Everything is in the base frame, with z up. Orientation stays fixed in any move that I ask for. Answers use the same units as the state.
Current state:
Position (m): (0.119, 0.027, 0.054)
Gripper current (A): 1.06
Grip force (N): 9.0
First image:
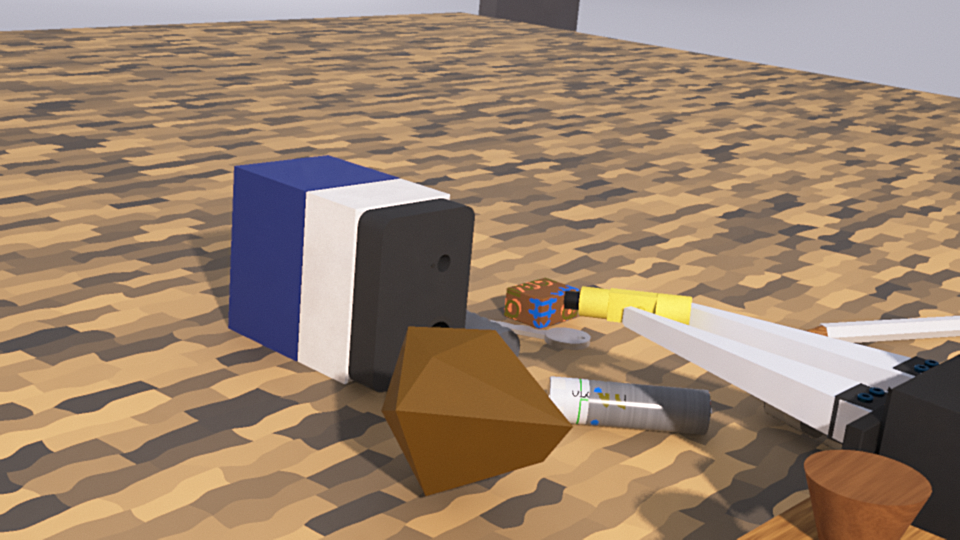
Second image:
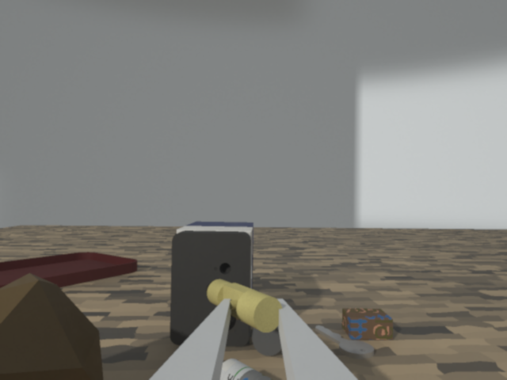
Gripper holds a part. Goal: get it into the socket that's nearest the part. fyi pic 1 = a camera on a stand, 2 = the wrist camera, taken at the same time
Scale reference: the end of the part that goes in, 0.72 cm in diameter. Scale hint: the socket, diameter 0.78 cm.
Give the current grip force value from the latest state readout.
9.0 N
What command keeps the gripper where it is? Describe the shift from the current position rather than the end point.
(0.000, 0.000, 0.000)
